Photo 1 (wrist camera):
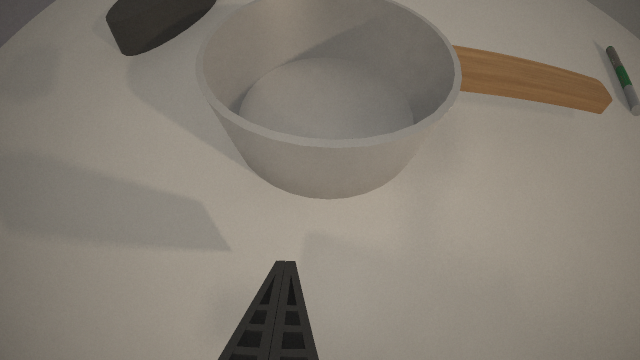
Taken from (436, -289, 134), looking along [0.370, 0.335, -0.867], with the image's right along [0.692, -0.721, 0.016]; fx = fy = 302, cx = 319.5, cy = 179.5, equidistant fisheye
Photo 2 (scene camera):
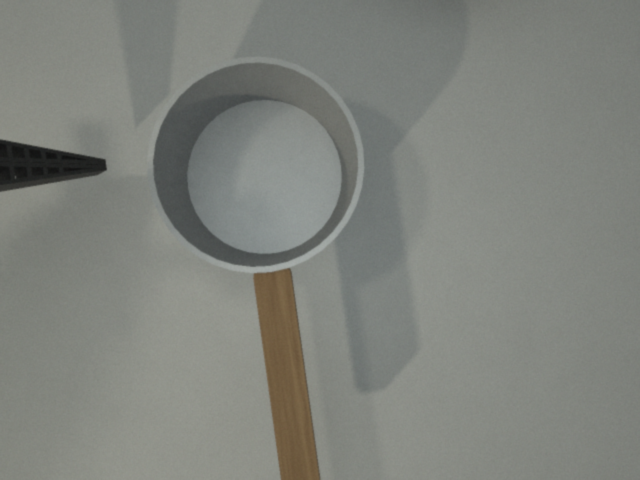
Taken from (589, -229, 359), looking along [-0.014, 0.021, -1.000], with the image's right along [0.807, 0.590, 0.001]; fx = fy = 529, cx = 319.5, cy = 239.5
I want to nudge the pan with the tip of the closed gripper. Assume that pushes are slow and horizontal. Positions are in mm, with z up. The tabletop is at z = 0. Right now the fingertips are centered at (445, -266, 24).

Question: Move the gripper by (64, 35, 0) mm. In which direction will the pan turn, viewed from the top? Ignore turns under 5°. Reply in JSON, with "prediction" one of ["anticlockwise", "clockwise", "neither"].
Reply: {"prediction": "neither"}
